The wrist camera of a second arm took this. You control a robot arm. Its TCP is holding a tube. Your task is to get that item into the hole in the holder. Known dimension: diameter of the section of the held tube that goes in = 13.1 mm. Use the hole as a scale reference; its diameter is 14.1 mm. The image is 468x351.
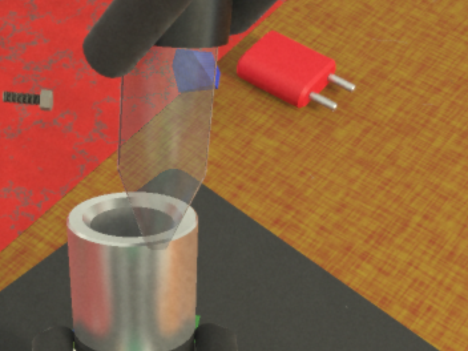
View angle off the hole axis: 67°

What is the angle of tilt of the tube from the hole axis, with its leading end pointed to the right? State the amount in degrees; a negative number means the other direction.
-4

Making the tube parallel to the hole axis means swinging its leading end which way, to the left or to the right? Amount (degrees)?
Right, 4°
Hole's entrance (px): [132, 216]

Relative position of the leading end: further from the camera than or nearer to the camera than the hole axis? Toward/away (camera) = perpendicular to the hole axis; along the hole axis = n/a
Nearer

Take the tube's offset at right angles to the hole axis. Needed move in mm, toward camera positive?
-13.2 mm
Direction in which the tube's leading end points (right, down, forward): [-0.06, 0.86, 0.50]

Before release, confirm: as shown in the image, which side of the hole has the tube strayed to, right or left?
Right
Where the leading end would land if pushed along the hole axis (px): [156, 250]
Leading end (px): [156, 246]

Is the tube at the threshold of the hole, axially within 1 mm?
Yes
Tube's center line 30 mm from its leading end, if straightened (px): [155, 41]
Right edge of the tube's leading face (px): [167, 246]
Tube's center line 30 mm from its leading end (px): [170, 38]
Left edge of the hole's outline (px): [90, 216]
